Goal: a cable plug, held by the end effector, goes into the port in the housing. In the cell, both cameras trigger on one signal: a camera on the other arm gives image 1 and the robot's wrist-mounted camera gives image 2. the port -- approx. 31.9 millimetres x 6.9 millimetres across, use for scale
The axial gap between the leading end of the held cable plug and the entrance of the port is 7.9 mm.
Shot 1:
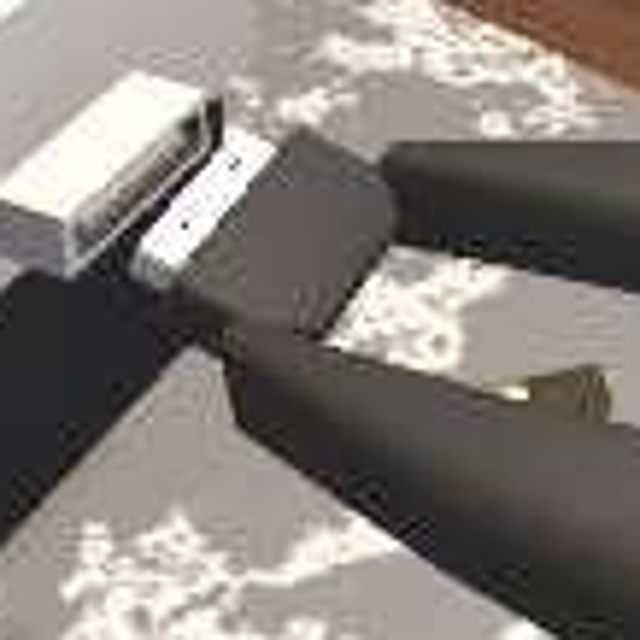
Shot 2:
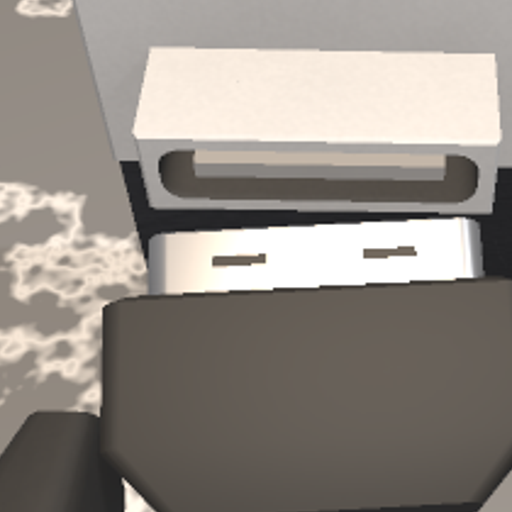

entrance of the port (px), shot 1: (140, 182)
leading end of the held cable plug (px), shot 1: (187, 197)
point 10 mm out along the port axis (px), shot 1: (199, 201)
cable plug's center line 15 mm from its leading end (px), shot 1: (280, 248)
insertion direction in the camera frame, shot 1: [-0.91, -0.26, 0.33]
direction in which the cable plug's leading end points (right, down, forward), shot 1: [-0.88, -0.47, 0.07]
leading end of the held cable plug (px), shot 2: (315, 236)
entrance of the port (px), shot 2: (319, 177)
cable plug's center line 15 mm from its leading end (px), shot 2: (321, 388)
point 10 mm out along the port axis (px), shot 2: (314, 253)
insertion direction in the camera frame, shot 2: [0.00, -0.81, 0.59]
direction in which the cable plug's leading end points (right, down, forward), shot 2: [-0.06, -0.95, 0.30]
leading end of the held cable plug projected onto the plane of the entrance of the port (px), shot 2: (319, 177)
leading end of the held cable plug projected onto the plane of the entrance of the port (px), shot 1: (140, 182)
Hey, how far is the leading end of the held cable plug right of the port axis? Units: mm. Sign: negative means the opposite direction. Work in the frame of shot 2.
0.0
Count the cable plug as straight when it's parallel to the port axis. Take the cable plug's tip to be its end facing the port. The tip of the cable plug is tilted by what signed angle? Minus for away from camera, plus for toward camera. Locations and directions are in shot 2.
+19°
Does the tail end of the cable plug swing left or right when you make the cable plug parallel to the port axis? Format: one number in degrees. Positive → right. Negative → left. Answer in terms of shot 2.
-6
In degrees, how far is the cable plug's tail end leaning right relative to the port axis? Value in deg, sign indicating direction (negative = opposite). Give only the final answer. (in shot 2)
6
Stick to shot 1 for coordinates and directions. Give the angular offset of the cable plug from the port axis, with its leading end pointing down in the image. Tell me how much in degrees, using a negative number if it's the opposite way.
-11
